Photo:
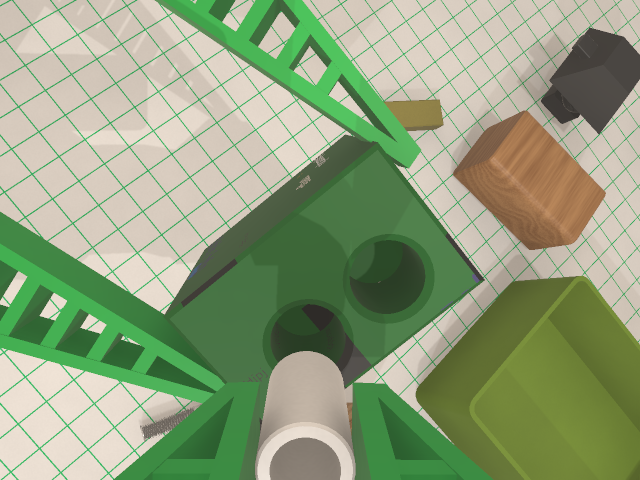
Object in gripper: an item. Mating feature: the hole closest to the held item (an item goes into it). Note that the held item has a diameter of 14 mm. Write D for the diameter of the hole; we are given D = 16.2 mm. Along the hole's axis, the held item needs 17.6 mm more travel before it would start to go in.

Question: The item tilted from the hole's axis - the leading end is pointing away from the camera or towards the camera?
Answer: away
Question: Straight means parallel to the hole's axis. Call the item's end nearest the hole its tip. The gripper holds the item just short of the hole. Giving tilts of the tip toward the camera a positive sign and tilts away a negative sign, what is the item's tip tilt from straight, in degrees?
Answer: -3°
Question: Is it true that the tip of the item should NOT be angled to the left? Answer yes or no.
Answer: no
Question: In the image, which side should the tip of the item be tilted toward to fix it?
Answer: Left
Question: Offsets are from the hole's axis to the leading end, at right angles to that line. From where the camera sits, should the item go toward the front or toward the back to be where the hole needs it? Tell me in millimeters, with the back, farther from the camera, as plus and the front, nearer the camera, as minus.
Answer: -2 mm
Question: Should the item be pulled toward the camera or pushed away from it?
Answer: pulled
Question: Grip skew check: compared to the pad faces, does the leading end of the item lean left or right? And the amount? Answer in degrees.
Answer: 0 degrees
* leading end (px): [306, 387]
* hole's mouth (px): [308, 343]
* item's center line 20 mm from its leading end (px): [305, 436]
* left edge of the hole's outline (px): [270, 346]
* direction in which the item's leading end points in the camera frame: [-0.02, -0.15, 0.99]
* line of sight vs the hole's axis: 20 degrees
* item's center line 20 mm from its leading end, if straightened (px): [310, 441]
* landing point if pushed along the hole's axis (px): [303, 352]
